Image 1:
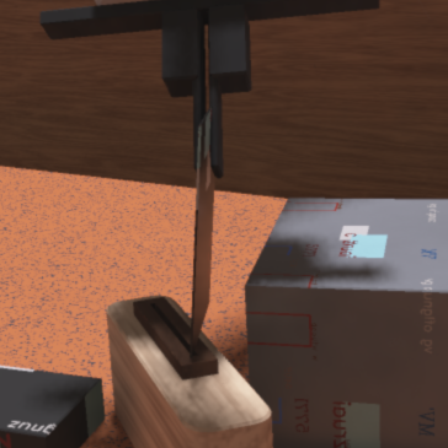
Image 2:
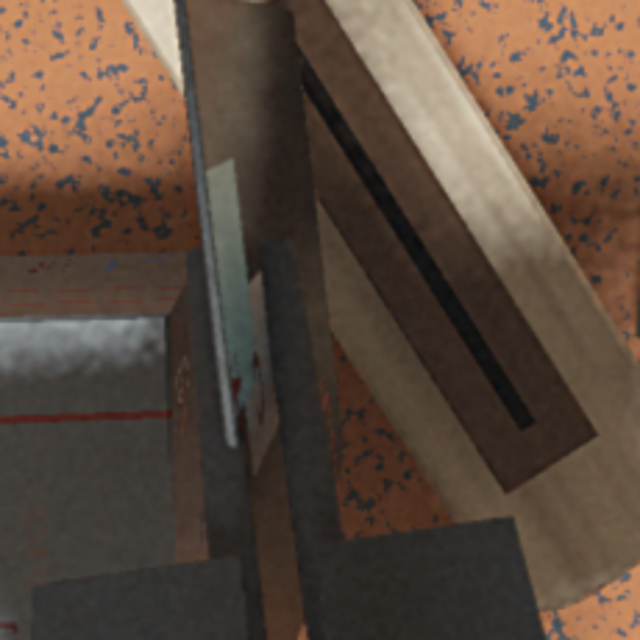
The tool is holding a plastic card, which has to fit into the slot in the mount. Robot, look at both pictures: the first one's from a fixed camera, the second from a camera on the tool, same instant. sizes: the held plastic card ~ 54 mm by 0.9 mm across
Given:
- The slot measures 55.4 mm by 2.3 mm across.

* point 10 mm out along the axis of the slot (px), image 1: (170, 303)
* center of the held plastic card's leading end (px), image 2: (315, 234)

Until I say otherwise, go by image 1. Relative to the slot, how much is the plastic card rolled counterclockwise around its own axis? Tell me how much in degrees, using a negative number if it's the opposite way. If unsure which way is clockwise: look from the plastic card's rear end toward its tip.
-26

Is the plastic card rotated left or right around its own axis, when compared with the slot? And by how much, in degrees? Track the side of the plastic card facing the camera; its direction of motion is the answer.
26° left
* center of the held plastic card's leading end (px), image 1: (200, 328)

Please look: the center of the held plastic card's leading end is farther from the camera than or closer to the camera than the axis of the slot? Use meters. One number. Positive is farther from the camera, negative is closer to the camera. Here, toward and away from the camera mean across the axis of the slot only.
-0.0035

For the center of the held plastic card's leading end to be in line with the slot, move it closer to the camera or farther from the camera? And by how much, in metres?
0.0035 m farther
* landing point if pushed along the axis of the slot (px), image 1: (200, 329)
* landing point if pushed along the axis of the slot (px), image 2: (315, 234)
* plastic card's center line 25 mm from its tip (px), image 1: (202, 267)

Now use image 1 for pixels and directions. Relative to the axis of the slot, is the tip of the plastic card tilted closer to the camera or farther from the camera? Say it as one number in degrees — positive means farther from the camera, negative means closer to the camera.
0
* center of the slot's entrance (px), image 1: (172, 327)
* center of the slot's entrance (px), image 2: (408, 237)
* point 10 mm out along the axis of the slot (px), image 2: (414, 244)
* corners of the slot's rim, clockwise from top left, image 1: (149, 303), (155, 303), (197, 354), (191, 356)
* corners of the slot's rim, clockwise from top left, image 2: (278, 49), (294, 39), (536, 421), (520, 432)

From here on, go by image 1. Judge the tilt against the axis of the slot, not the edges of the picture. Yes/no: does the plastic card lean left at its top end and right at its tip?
no

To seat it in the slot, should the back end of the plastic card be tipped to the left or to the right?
left
